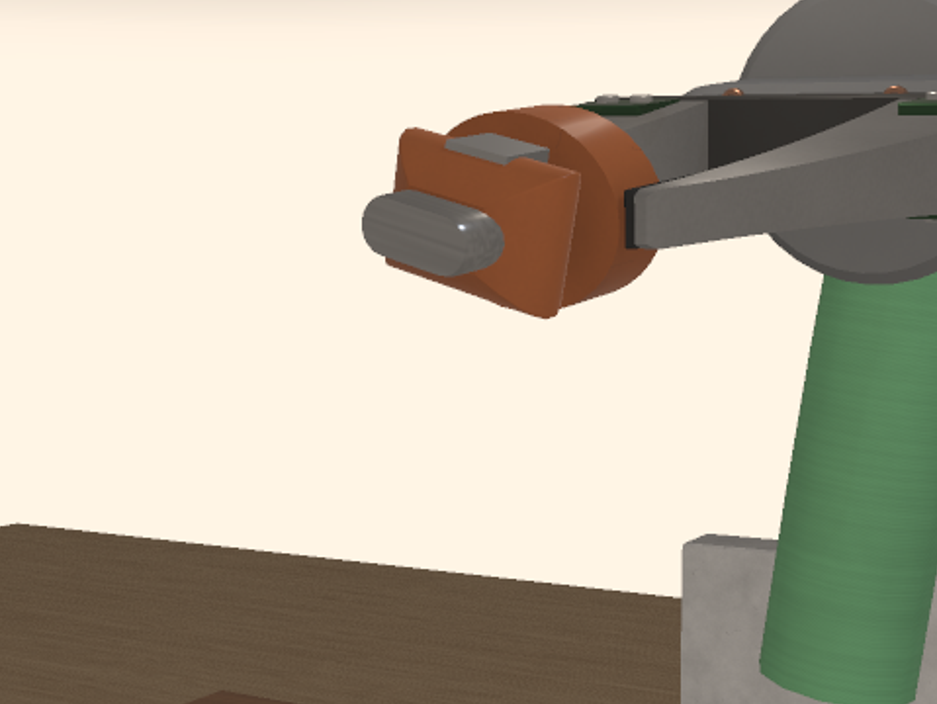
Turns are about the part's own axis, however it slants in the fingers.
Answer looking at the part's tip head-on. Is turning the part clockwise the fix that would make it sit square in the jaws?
no
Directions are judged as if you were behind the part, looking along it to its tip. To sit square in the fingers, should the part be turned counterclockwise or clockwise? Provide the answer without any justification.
clockwise
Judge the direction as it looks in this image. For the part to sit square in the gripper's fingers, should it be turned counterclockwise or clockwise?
counterclockwise
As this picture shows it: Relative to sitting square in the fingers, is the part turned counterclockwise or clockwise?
clockwise
